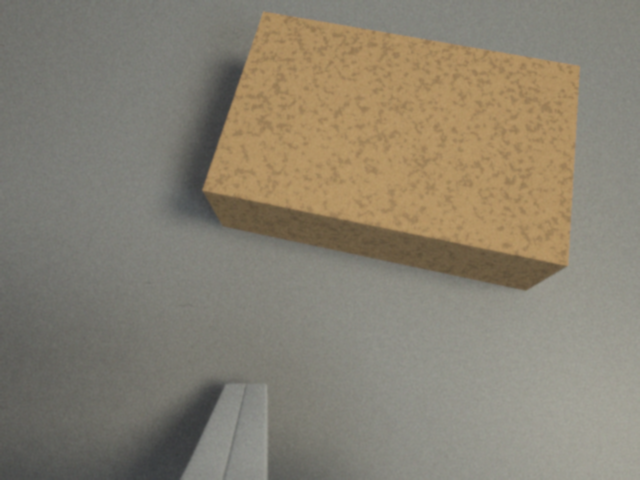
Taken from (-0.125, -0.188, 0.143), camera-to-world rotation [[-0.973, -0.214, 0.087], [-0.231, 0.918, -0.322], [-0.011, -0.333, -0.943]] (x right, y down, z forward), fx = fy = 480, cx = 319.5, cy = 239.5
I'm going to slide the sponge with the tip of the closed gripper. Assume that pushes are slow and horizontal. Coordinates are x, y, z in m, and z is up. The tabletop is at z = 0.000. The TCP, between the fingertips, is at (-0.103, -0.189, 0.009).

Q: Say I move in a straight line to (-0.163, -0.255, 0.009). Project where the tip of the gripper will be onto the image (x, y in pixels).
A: (498, 211)

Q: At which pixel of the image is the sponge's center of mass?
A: (393, 149)

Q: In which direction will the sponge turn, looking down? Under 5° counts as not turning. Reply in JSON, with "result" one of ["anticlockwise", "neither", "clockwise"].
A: {"result": "anticlockwise"}
